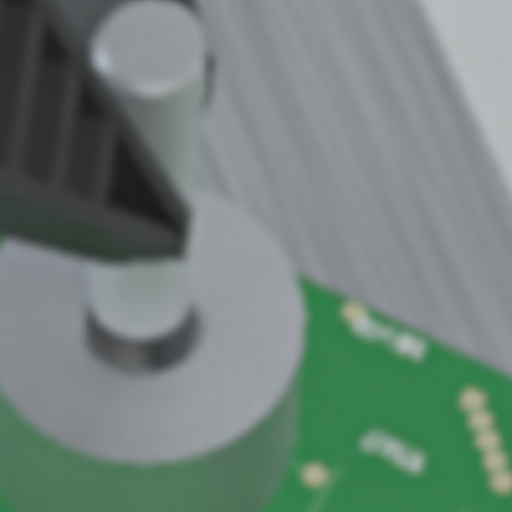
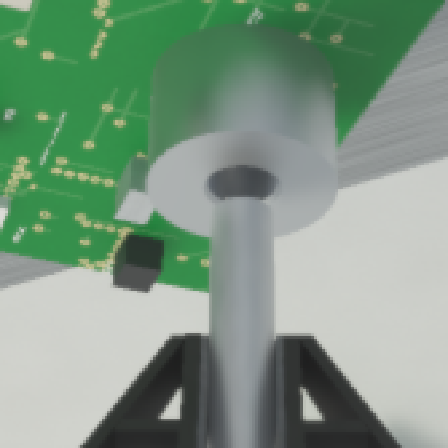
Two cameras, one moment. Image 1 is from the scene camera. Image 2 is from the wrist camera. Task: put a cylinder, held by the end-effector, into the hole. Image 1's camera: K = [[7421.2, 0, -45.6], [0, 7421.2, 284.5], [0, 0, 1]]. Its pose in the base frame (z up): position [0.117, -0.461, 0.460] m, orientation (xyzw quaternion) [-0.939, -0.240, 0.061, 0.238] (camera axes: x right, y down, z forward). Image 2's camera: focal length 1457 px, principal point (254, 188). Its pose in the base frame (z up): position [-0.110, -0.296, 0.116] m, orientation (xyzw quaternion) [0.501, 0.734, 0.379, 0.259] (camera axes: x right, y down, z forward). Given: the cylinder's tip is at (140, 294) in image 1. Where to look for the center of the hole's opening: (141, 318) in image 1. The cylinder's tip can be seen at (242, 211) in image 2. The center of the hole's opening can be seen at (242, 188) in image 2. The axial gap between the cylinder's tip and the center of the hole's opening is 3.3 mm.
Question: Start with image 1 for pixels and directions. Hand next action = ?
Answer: It's lined up and straight, so slide it straight in.
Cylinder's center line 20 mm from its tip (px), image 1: (146, 145)
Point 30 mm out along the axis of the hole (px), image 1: (152, 95)
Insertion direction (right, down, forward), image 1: [0.00, 0.48, 0.88]
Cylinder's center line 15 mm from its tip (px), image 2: (241, 328)
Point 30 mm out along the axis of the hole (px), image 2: (240, 429)
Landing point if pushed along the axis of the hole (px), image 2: (242, 187)
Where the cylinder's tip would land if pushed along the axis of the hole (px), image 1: (139, 318)
